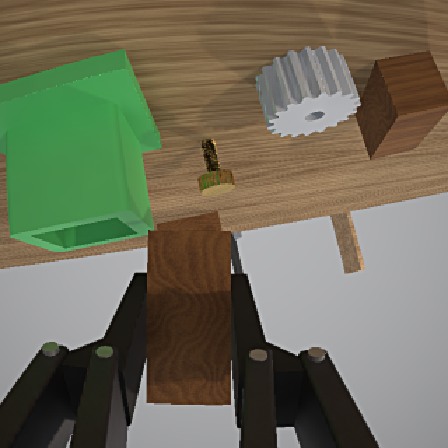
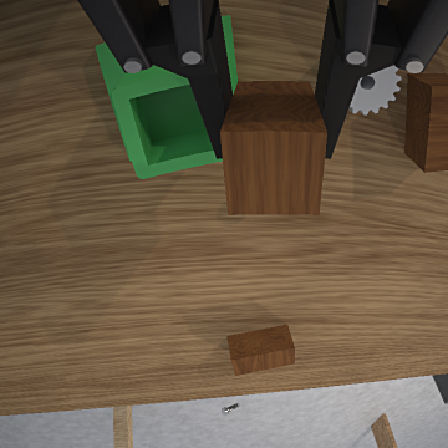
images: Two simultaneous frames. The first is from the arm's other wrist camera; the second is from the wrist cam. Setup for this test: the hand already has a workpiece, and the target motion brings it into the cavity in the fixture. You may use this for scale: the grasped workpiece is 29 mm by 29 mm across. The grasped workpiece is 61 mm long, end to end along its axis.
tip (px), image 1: (191, 236)
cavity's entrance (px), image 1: (87, 234)
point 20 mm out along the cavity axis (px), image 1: (95, 283)
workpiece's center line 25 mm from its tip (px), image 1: (190, 302)
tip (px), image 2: (273, 111)
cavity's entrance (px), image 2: (176, 123)
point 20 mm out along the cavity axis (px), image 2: (176, 139)
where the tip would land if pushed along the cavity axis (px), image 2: (269, 105)
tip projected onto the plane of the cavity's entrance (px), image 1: (186, 213)
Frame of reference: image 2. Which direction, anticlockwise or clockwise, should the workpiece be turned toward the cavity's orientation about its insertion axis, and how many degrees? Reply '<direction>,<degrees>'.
anticlockwise,3
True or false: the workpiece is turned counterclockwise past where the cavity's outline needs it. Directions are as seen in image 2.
False
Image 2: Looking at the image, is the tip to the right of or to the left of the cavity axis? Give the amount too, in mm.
41.0 mm right
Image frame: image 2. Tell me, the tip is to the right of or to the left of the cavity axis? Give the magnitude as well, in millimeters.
41.0 mm right
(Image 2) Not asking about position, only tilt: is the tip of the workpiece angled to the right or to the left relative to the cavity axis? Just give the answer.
right
